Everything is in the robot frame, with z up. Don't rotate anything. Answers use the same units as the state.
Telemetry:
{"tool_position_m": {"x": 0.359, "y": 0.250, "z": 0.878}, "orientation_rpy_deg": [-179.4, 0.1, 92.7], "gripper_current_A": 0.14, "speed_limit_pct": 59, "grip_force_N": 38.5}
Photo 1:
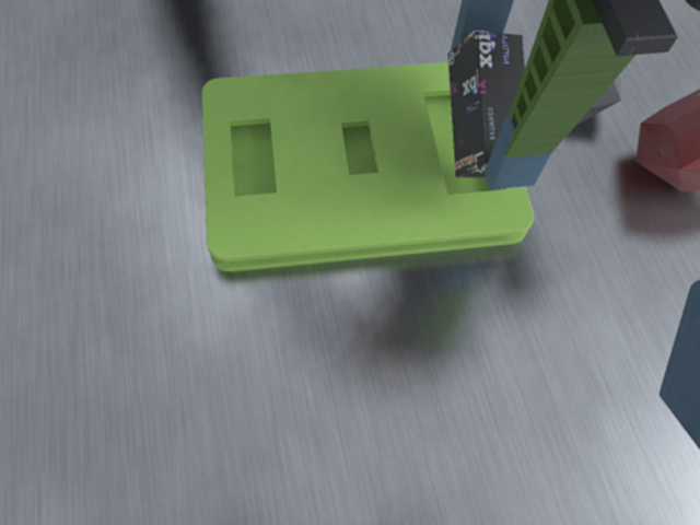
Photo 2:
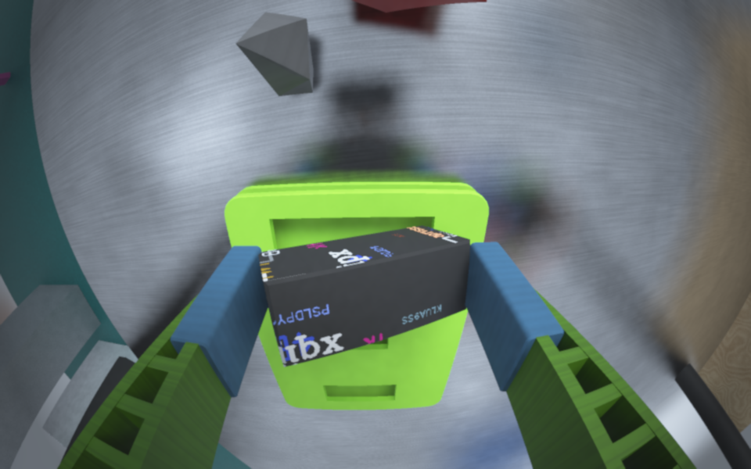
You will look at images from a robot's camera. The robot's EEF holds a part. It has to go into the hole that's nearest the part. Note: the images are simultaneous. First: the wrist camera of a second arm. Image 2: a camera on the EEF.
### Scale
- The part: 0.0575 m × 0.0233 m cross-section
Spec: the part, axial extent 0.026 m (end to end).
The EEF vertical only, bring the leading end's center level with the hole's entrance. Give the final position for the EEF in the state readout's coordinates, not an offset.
{"x": 0.359, "y": 0.250, "z": 0.862}
